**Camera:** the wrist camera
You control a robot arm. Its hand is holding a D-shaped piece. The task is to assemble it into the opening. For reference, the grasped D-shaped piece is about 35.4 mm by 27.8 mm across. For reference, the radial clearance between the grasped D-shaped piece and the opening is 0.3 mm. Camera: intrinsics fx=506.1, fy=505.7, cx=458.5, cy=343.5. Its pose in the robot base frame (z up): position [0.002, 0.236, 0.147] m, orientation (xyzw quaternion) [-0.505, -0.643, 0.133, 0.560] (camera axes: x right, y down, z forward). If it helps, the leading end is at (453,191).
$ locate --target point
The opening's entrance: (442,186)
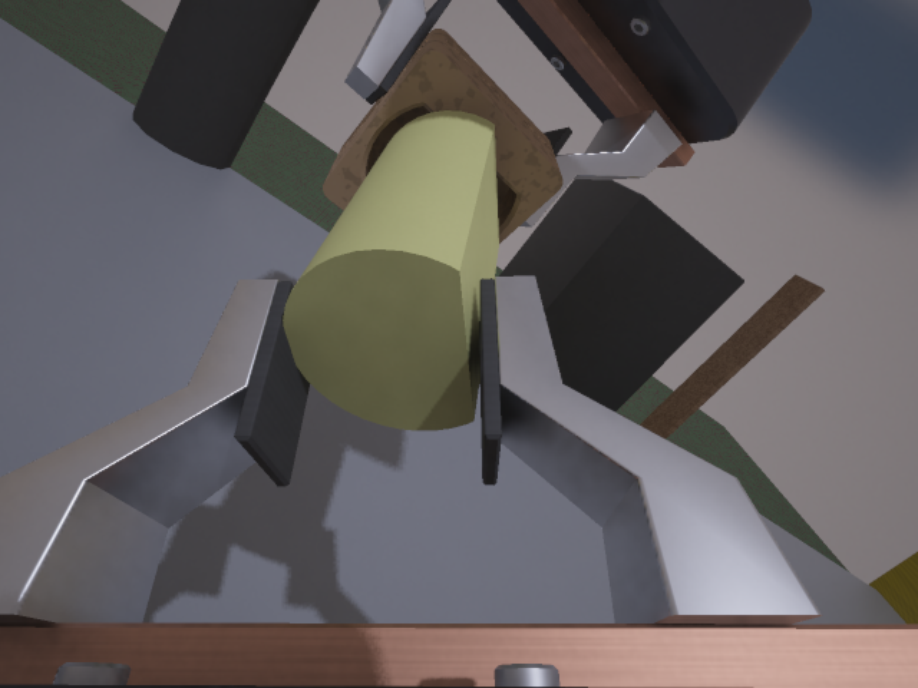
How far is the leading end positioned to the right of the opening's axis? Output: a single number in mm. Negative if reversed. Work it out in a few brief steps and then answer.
Leading end at (453,191), opening at (442,186)
Gap along the axis ≈ 2.5 mm
Pushed straight in, it lands at (453,186)
Its miss has a component of 11.6 px right
Scale that way ≈ 4.26 px/mm
Offset = 11.6 / 4.26 = 2.7 mm
=> +2.7

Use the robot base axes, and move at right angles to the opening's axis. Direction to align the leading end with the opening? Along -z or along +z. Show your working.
Move right ≈ -2.7 mm, along [0.13, 0.84, 0.53]
Move to the far side ≈ 0.2 mm, along [-0.20, 0.54, -0.82]
z: -2.7 × 0.53 + 0.2 × -0.82 = -1.6 mm
=> -z

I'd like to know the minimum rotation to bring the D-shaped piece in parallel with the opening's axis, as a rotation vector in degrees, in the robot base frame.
[1, -4, 6]

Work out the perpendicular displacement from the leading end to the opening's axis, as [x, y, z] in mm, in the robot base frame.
[-0.4, -2.2, -1.6]

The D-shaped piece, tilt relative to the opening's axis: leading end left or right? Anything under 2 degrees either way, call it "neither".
right

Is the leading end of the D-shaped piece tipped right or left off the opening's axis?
right

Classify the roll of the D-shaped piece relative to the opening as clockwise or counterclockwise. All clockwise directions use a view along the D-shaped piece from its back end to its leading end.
clockwise

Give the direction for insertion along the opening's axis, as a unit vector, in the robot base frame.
[-0.97, 0.00, 0.24]
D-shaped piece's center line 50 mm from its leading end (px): (409,327)
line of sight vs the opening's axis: 24 degrees
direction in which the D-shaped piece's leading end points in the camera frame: [0.13, -0.65, 0.75]
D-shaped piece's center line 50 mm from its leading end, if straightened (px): (447,330)
